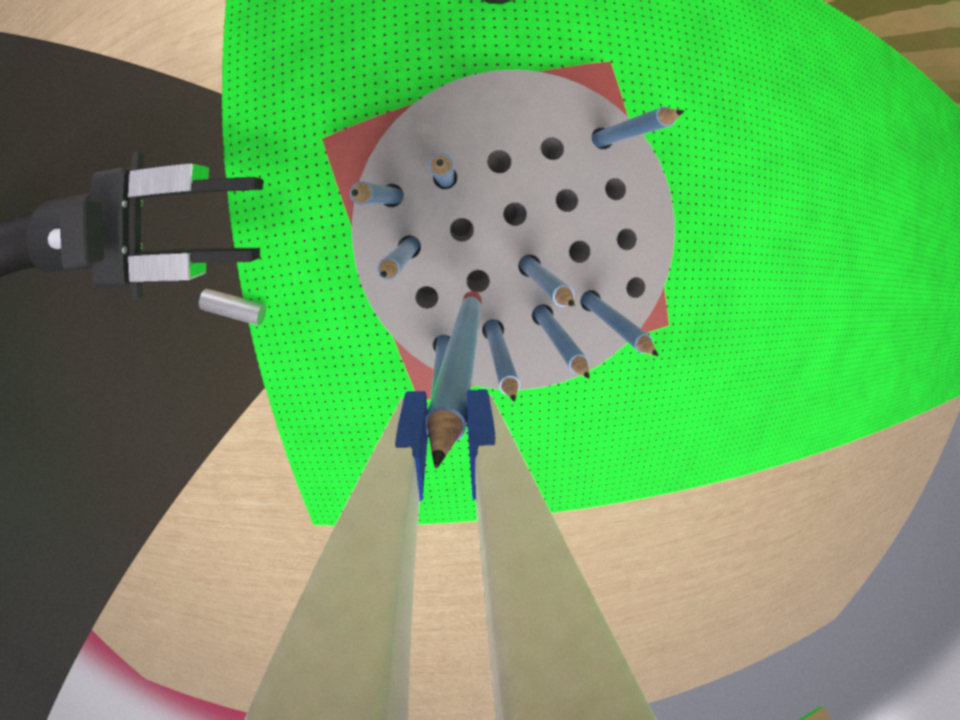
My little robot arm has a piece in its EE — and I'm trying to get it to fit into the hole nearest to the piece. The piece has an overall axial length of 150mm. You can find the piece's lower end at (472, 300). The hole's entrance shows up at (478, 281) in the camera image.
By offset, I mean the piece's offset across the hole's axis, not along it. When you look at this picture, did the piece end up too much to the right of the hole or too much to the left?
left

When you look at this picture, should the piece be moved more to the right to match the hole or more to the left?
right

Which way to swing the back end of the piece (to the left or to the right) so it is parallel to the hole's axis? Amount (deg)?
6 deg right

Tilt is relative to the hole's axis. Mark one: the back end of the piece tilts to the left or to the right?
left
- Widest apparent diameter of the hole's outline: 24 px
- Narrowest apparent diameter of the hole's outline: 23 px
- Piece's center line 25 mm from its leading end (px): (469, 311)
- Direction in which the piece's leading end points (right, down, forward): [0.03, -0.38, 0.93]

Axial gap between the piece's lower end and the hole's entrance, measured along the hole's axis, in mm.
Unclear from nearly end-on: roughly 39 to 67 mm. A side view would settle it.
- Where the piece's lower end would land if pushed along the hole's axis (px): (468, 282)
